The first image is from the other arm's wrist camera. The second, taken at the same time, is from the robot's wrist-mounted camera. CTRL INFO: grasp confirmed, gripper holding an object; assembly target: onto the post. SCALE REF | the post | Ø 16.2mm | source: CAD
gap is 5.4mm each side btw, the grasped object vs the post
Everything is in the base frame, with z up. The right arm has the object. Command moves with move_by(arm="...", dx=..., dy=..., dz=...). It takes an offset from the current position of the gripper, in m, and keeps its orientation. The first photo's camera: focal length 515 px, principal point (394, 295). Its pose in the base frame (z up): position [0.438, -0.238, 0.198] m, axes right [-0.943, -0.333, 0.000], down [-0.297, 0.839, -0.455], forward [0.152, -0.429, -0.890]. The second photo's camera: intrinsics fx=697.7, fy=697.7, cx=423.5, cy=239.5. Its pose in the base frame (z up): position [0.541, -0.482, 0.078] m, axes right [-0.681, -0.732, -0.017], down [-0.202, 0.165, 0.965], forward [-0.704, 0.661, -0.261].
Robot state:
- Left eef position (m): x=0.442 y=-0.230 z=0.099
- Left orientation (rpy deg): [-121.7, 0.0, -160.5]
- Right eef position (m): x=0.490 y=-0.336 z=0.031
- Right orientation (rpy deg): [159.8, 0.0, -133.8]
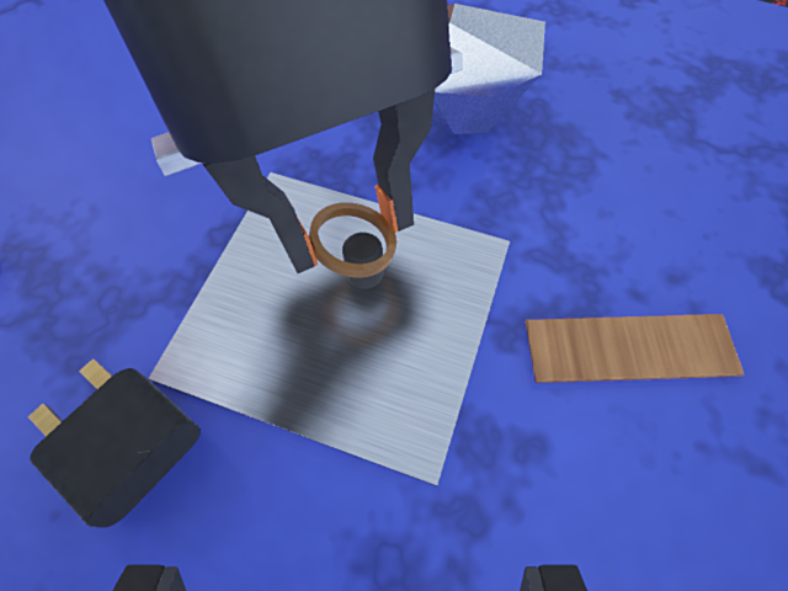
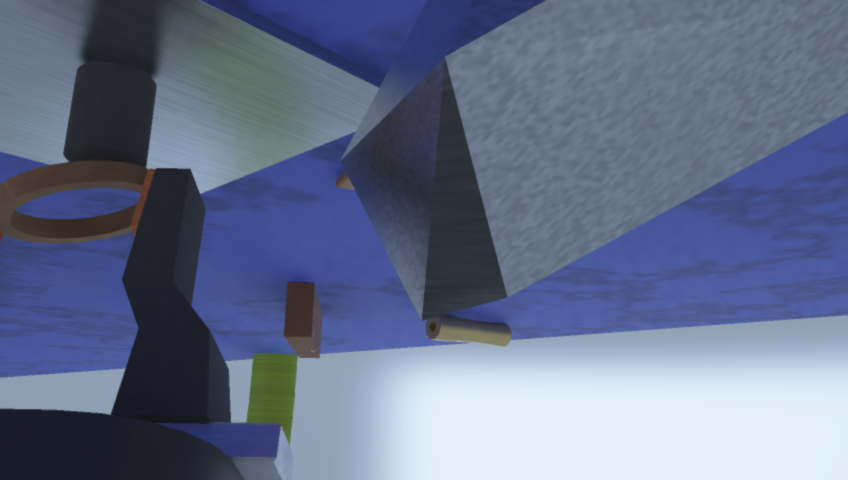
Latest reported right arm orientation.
[159.8, 0.0, -133.8]

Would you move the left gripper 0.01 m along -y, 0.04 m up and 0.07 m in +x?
move_by(arm="left", dx=0.070, dy=-0.010, dz=0.040)
